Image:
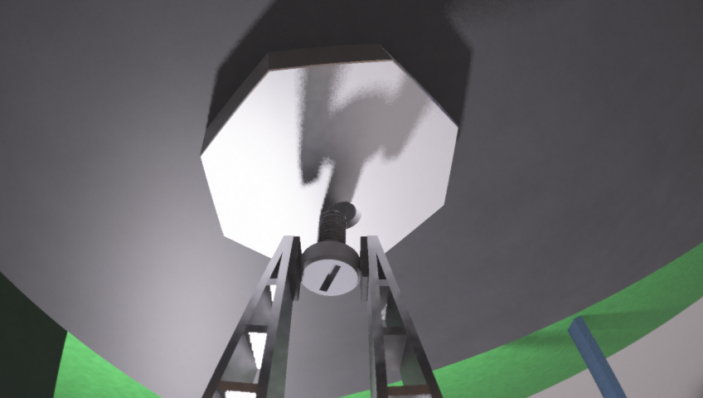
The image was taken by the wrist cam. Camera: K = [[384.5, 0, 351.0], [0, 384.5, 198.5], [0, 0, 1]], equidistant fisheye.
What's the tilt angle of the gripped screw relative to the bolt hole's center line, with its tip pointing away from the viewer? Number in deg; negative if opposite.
+5

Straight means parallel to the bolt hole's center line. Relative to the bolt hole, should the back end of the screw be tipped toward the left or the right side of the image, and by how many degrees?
Toward the right side, 10 degrees

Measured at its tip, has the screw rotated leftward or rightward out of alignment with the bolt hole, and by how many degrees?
Rightward, 10°
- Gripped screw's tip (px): [332, 219]
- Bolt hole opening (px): [342, 216]
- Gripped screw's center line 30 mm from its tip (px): [330, 272]
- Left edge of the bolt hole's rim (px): [328, 219]
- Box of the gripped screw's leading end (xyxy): [319, 209, 345, 229]
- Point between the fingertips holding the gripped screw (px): [330, 249]
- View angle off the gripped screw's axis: 40 degrees
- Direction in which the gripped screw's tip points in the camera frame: [-0.01, -0.61, 0.80]
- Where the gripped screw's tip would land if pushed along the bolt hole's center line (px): [331, 218]
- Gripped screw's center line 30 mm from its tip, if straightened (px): [345, 274]
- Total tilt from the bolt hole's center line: 11 degrees
